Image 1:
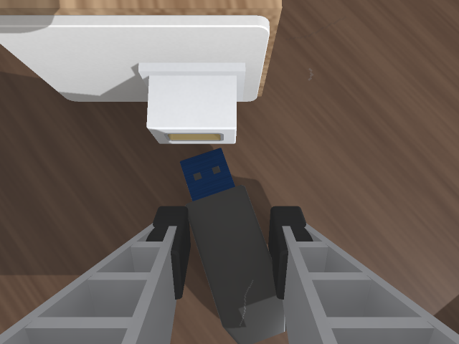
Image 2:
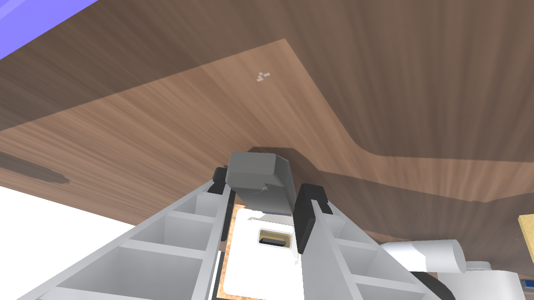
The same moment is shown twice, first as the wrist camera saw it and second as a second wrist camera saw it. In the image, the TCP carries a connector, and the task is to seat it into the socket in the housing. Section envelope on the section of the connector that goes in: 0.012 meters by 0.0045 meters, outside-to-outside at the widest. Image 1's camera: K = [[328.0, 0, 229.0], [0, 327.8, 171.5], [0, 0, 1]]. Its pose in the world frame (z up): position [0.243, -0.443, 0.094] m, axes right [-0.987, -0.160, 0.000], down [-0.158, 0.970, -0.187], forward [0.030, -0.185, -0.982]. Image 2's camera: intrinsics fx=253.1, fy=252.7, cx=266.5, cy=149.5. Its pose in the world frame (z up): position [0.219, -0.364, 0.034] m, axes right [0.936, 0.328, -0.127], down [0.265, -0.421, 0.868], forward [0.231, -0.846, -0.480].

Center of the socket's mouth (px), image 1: [194, 137]
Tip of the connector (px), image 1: [201, 156]
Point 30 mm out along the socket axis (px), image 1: [192, 263]
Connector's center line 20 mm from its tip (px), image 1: [224, 224]
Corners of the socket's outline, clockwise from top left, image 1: [166, 133], [220, 133], [220, 140], [170, 140]
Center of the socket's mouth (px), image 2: [275, 238]
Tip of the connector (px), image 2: [277, 209]
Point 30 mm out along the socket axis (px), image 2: [295, 223]
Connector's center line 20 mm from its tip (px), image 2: [270, 195]
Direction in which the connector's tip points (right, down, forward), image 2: [0.17, 0.44, 0.88]
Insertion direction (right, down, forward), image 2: [-0.17, 0.46, 0.87]
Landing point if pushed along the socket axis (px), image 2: [276, 210]
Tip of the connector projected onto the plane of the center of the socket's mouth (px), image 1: [201, 148]
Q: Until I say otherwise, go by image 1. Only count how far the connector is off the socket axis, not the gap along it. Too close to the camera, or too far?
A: Too far.
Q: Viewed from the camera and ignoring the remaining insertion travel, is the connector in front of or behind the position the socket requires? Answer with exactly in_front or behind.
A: behind
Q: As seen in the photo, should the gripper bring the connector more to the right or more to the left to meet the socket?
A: It should bring it more to the left.
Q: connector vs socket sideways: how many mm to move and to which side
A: 1.8 mm, left
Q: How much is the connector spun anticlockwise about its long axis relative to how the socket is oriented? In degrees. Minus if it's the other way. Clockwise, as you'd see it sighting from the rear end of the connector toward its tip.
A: 0
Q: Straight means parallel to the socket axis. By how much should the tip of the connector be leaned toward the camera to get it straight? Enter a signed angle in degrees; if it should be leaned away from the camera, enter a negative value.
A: 6°
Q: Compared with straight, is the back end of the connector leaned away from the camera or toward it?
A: Toward the camera
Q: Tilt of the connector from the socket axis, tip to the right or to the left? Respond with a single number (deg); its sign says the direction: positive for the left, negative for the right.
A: 19
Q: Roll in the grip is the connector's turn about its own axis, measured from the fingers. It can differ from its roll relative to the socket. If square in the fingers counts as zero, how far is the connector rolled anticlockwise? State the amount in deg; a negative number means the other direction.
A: 1
